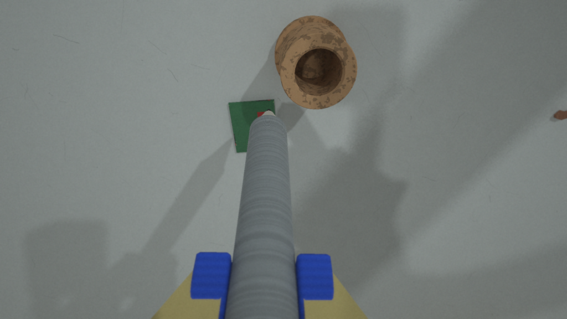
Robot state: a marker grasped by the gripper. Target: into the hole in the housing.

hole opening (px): [318, 73]
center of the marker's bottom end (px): [268, 110]
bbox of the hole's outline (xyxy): [294, 49, 342, 96]
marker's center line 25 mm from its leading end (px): [268, 138]
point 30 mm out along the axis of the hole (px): [330, 99]
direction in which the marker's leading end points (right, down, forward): [-0.02, -0.57, 0.82]
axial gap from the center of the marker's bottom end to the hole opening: 0 mm
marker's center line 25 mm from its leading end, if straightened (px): [268, 135]
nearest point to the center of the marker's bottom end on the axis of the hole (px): [318, 73]
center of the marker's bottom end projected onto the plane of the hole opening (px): [268, 110]

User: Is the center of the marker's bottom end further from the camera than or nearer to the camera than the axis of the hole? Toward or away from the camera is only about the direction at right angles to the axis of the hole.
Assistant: further

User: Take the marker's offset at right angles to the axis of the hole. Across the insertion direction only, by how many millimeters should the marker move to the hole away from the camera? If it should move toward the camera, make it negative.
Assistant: -12 mm

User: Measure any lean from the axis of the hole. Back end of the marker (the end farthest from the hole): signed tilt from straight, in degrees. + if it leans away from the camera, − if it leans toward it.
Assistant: 2°

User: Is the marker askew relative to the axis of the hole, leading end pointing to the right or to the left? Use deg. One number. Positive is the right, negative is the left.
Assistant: 1
